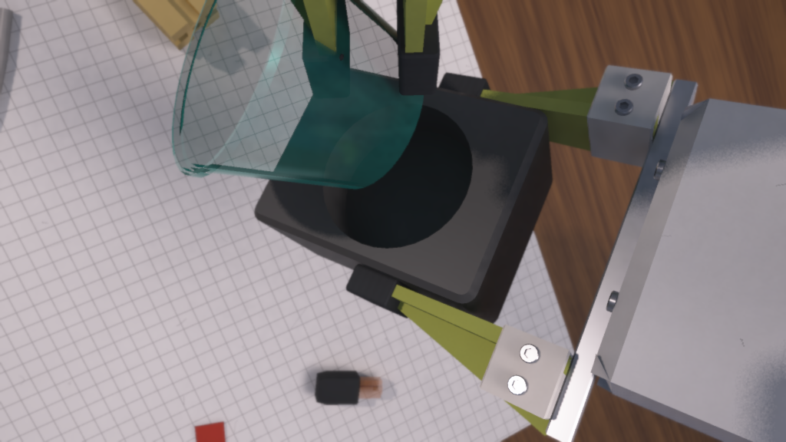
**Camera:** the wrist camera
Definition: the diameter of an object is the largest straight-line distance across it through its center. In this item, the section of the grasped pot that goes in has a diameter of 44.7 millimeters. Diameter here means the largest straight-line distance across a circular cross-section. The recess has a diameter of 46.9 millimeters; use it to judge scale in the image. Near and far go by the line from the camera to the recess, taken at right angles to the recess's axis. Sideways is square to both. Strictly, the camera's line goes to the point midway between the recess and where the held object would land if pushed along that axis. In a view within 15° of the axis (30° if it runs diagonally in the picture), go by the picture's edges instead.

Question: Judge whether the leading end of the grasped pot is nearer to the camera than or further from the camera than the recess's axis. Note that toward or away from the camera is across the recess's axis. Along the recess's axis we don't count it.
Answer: Further
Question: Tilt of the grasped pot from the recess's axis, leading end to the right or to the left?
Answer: Right
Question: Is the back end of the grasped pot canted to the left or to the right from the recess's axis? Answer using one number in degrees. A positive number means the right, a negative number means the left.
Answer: -26
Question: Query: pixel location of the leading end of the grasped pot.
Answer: (370, 113)
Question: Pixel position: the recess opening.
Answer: (394, 172)
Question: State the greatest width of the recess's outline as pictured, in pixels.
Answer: 157
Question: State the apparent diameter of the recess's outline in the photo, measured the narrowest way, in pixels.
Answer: 135
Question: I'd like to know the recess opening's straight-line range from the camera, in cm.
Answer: 15.3 cm
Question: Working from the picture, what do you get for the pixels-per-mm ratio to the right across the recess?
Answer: 3.4
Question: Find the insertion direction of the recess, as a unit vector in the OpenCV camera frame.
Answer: [0.32, 0.32, 0.89]
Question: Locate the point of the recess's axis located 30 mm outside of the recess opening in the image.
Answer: (356, 123)
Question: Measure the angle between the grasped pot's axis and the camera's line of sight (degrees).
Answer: 58
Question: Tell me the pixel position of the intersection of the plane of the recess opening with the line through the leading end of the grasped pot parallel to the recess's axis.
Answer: (384, 134)
